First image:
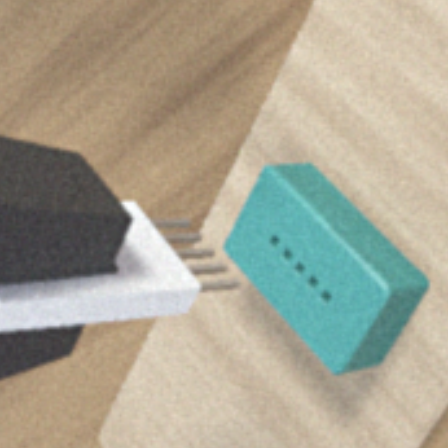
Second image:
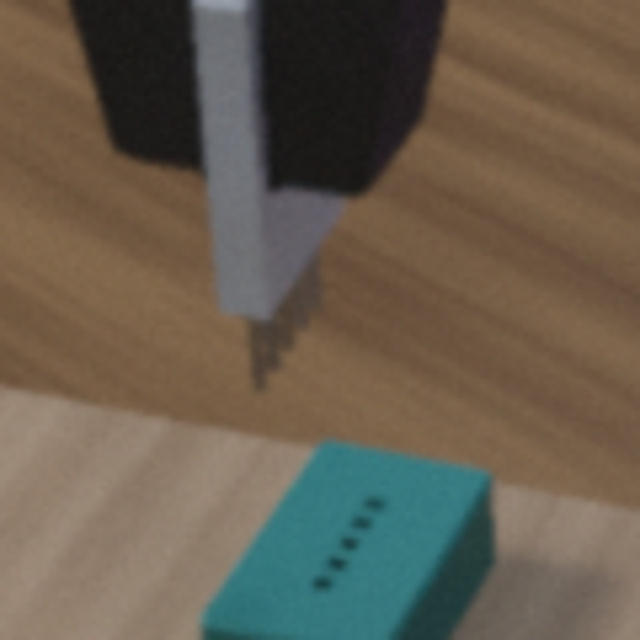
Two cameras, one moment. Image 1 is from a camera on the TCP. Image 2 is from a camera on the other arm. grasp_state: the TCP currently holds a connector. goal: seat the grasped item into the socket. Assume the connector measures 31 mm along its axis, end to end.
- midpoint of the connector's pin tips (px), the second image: [288, 347]
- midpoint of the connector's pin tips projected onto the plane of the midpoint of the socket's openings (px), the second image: [296, 534]
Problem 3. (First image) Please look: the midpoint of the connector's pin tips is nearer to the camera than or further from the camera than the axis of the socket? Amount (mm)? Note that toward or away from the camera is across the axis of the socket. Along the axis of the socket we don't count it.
nearer, 3 mm
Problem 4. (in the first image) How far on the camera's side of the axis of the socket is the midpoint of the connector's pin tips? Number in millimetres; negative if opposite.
3
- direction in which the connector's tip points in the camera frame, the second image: [0.08, 0.77, 0.63]
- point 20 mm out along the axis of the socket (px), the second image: [341, 301]
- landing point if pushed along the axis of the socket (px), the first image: [311, 241]
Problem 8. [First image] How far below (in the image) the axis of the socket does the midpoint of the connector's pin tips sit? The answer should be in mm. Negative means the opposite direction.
-3
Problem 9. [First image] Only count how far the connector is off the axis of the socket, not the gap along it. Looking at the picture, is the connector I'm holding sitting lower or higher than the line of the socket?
higher
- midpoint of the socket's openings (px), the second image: [349, 542]
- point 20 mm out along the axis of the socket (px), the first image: [170, 286]
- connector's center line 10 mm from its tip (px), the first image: [138, 257]
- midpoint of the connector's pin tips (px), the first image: [212, 252]
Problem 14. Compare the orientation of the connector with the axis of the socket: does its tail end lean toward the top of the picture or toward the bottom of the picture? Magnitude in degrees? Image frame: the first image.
up, 2°
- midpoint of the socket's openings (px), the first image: [298, 268]
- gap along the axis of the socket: 16 mm
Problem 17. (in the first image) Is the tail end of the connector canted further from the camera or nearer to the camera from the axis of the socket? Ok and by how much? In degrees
further, 2°
